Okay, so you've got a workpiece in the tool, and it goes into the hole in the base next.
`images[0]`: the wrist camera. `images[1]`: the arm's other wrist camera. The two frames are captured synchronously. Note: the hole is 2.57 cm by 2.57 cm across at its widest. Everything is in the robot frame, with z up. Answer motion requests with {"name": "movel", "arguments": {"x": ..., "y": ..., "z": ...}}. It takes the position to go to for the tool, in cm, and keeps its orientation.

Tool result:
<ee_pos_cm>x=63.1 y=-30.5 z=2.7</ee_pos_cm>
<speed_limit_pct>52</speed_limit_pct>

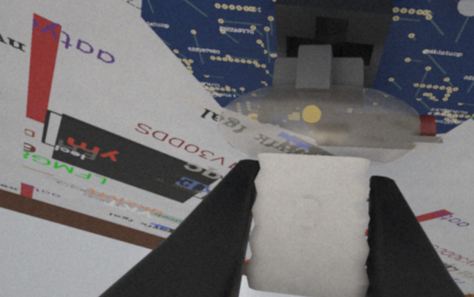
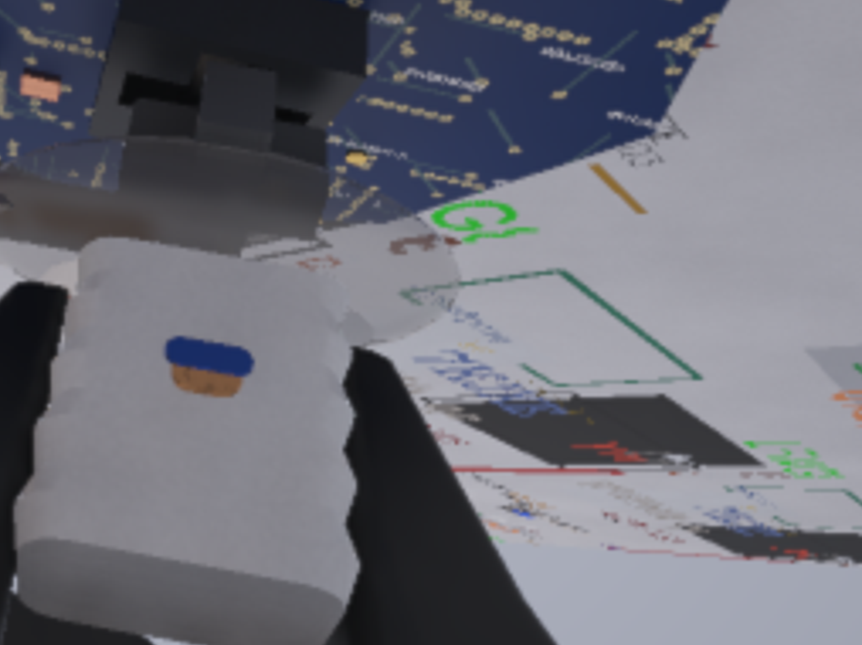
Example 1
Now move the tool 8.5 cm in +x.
{"name": "movel", "arguments": {"x": 71.6, "y": -30.5, "z": 2.7}}

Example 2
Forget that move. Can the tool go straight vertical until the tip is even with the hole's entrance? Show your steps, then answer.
Now at x=63.1 y=-30.5 z=2.7
Move by x=0.0 y=0.0 z=-0.4
x: 63.1 + 0.0 = 63.1
y: -30.5 + 0.0 = -30.5
z: 2.7 - 0.4 = 2.3
Answer: {"name": "movel", "arguments": {"x": 63.1, "y": -30.5, "z": 2.3}}

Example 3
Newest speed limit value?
52%
